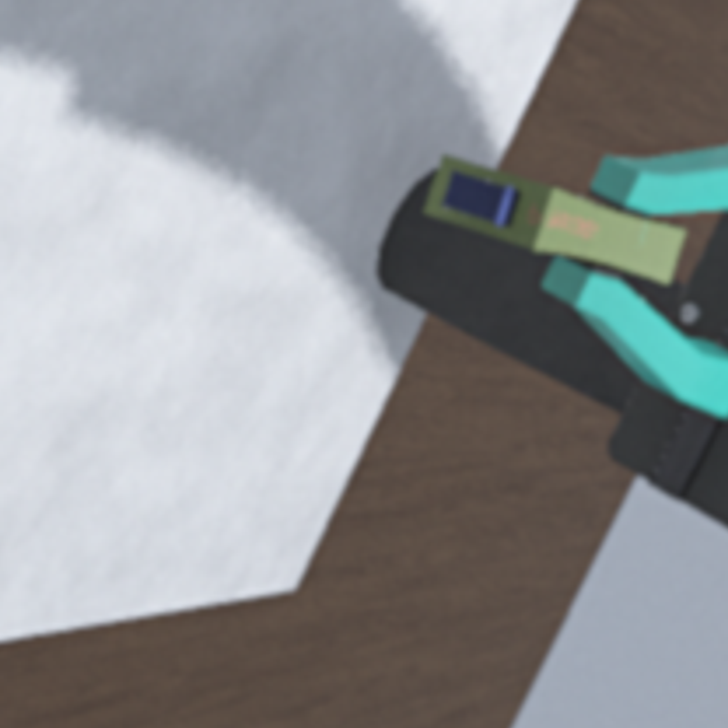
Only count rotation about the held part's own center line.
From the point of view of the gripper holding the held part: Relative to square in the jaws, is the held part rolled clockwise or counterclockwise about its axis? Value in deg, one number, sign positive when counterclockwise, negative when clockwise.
-9.3

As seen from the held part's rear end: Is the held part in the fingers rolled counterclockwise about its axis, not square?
No

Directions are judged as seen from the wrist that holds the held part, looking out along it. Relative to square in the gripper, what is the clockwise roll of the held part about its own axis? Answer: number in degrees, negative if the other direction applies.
9.3

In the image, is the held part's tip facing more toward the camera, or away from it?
Toward
